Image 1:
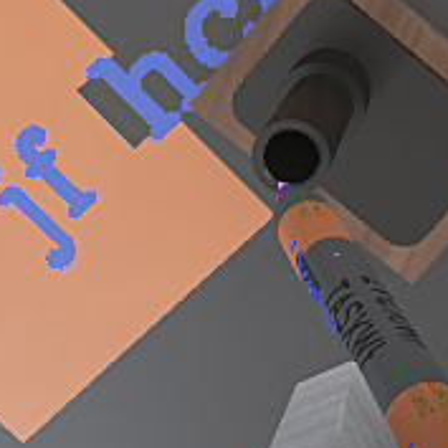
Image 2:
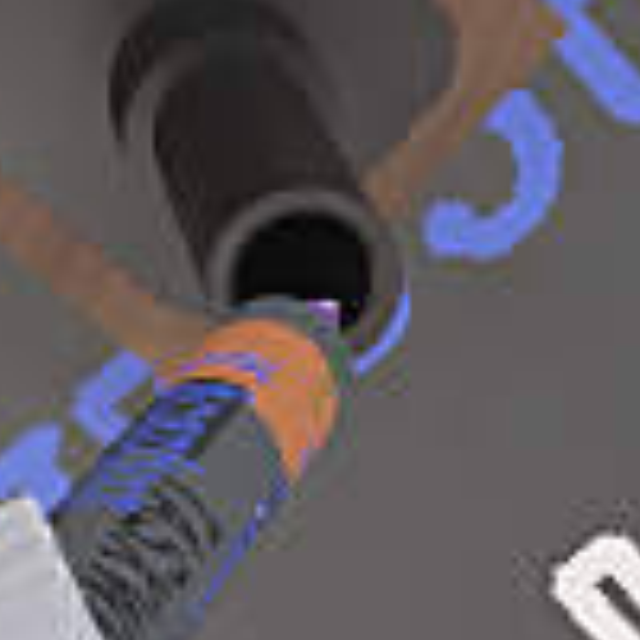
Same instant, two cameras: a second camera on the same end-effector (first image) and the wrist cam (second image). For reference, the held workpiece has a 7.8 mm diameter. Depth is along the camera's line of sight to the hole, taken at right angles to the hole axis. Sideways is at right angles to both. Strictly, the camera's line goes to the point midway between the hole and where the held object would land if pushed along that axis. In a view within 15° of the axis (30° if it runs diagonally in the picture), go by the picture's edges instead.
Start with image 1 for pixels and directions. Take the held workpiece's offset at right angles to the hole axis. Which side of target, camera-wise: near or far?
Far.
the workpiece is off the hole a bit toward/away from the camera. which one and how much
away, 1.2 mm
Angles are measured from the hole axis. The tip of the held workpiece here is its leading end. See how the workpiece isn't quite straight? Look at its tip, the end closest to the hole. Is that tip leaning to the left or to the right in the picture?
Left
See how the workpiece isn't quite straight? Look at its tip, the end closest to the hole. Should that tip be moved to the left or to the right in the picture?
Right
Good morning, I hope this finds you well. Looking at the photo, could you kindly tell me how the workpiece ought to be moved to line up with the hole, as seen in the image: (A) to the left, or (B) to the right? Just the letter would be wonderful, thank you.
A
